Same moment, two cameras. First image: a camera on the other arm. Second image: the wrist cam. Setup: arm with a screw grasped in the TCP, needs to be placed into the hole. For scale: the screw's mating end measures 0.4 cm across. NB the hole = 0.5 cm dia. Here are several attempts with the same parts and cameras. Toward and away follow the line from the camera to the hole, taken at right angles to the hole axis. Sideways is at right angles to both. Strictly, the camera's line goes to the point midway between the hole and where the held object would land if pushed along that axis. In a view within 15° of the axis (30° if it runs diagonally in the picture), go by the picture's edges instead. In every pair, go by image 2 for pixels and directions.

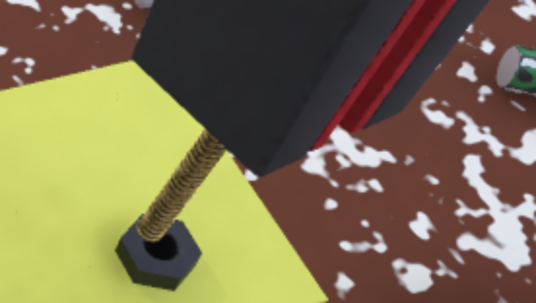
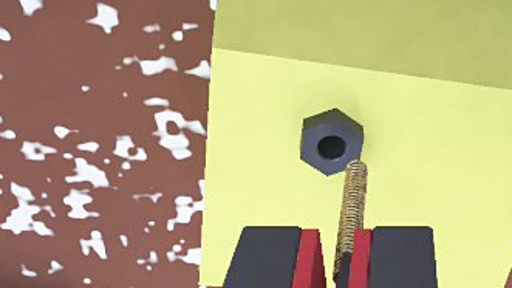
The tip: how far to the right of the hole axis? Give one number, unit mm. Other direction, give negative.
+4

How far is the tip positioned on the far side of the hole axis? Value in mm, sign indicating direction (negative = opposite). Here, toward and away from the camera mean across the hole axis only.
+1

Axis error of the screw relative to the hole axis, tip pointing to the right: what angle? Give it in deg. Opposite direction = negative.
+7

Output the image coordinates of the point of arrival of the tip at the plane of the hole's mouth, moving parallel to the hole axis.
(354, 149)

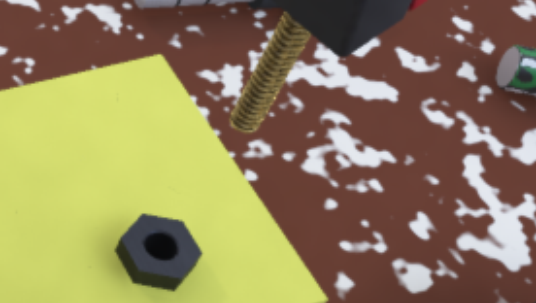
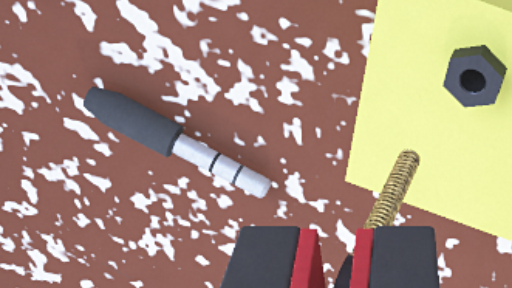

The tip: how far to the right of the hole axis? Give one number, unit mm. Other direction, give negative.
-4

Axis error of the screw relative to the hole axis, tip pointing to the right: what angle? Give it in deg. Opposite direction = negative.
-1

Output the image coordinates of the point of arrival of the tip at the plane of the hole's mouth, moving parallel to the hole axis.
(449, 77)

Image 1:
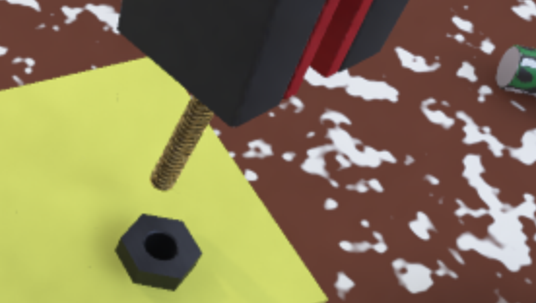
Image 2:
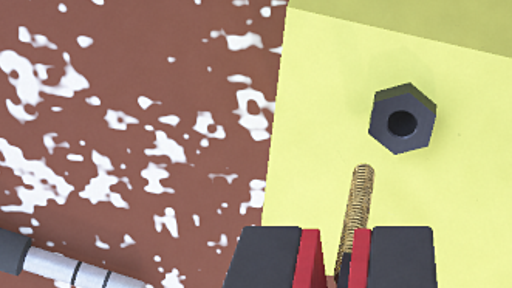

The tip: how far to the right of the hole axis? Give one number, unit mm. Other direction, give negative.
-6

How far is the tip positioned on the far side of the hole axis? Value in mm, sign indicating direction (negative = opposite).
+9

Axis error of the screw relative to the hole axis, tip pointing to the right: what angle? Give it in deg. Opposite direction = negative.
+1

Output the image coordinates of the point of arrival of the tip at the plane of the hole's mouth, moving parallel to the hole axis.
(364, 166)
